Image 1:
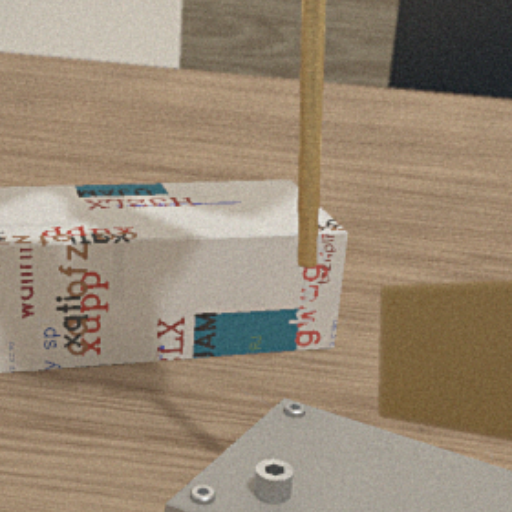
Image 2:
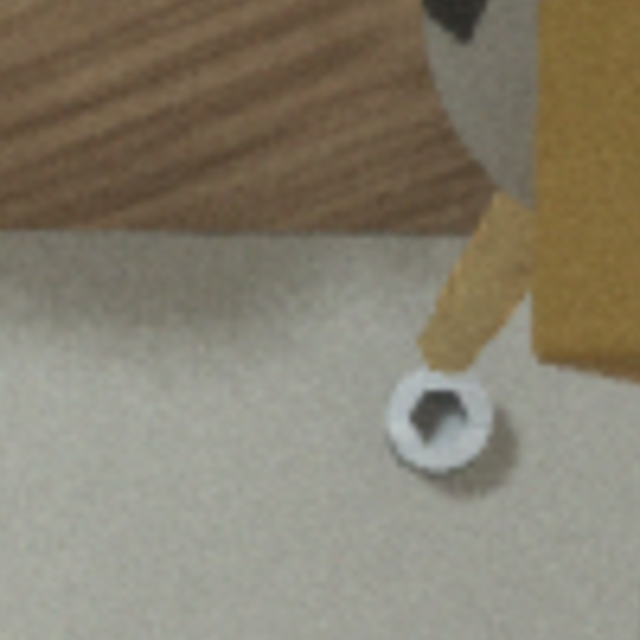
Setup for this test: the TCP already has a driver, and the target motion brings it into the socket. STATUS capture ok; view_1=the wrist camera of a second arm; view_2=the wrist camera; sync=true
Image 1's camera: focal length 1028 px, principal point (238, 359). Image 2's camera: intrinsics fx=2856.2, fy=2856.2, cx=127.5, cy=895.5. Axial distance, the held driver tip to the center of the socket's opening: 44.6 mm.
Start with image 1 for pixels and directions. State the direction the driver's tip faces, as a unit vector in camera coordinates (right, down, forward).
[0.00, 0.90, 0.44]

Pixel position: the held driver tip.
(306, 264)

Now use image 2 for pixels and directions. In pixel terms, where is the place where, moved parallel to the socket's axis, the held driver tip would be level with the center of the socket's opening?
(418, 444)

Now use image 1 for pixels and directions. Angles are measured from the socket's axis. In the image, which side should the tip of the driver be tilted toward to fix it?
Left

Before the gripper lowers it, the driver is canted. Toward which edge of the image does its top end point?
Left

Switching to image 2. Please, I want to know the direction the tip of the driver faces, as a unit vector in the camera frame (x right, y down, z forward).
[-0.01, -0.01, 1.00]

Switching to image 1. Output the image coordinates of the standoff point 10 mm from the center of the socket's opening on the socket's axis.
(278, 427)

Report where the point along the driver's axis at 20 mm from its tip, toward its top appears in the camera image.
(309, 158)

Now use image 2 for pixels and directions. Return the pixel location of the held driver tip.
(448, 344)

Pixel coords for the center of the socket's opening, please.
(439, 417)

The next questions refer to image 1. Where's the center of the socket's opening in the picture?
(274, 469)

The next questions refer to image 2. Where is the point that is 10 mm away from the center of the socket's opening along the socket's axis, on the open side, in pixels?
(446, 397)

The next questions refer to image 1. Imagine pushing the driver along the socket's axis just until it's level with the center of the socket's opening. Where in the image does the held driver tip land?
(286, 467)

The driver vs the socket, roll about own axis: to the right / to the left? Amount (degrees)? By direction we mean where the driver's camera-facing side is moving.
Can't tell exactly from this view: probably between 7° left and 22° right. I'd look again from closer, or from another side.

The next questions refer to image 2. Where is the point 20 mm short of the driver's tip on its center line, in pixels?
(495, 272)

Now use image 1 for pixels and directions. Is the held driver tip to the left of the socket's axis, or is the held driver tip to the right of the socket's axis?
right
